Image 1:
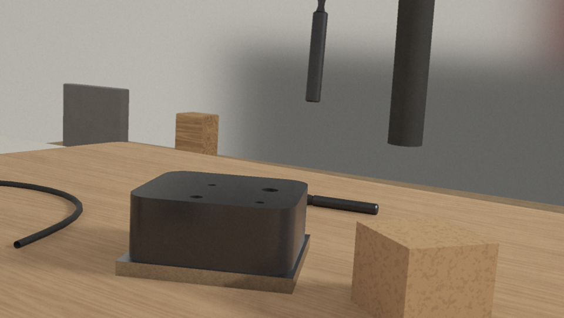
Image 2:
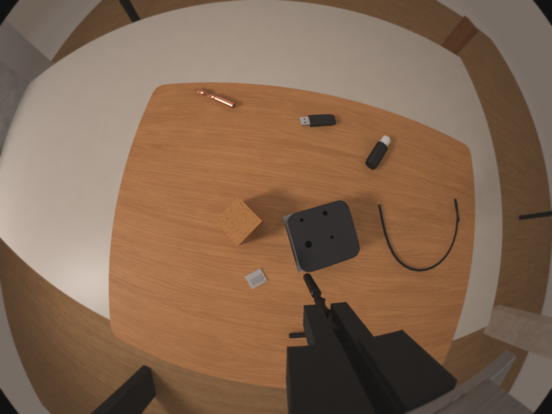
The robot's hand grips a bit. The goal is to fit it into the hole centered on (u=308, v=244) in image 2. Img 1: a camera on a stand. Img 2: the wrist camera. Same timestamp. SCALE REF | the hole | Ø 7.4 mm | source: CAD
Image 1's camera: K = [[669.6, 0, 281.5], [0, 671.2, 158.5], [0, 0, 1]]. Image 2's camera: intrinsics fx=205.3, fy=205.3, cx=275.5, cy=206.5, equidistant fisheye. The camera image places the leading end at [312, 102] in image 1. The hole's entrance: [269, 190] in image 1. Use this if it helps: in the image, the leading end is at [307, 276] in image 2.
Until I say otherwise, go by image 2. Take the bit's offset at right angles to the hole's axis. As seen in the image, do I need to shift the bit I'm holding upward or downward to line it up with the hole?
upward

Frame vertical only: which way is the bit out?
Toward the bottom

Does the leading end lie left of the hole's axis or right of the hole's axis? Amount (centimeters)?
left, 0.73 cm

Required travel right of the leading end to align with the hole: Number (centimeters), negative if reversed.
0.73

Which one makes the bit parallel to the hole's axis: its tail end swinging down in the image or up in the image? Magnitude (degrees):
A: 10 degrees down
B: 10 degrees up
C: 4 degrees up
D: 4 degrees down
C

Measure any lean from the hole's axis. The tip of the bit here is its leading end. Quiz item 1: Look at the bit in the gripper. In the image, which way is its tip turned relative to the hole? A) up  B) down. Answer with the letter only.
A

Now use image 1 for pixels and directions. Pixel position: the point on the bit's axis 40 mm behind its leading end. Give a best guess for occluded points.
[320, 11]

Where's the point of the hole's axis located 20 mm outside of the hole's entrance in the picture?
[272, 143]

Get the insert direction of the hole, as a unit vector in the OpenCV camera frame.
[-0.06, 0.99, 0.15]

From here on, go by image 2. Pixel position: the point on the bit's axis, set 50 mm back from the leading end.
[319, 300]

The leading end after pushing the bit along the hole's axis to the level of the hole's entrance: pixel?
[301, 269]

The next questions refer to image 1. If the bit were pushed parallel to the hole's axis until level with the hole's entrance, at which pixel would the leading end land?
[307, 183]

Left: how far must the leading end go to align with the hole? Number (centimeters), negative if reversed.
1.63

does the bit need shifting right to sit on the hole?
no

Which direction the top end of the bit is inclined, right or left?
It is inclined to the right.

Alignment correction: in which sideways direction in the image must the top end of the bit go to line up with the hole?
Left
